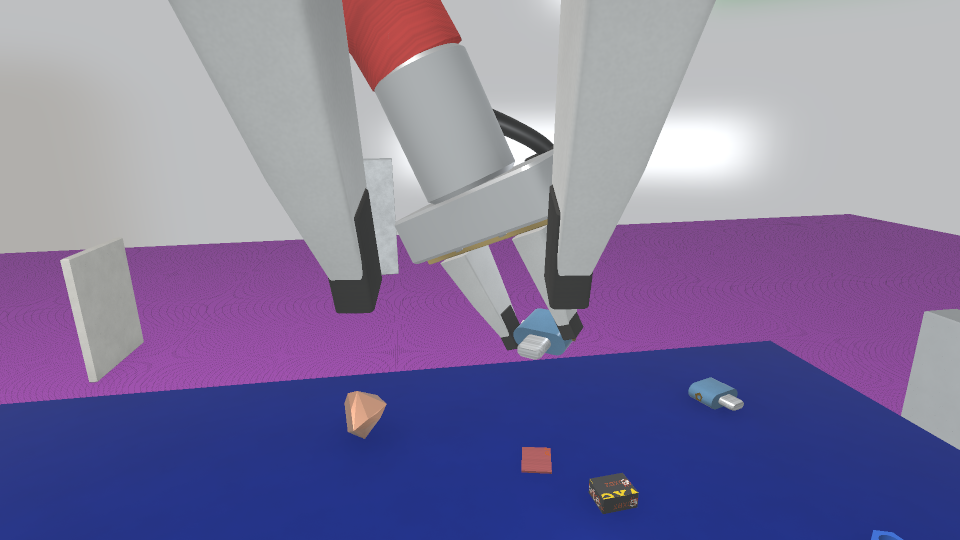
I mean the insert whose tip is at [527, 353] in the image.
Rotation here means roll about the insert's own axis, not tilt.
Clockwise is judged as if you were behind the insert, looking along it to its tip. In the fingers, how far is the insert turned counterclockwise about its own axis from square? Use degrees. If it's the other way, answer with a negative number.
22
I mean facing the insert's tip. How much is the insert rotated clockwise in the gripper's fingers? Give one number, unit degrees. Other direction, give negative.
22
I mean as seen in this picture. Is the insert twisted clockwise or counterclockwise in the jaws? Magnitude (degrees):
Clockwise, 22°
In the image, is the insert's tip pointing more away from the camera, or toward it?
Toward
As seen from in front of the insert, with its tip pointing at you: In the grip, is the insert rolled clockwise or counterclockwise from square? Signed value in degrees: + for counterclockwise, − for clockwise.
-22
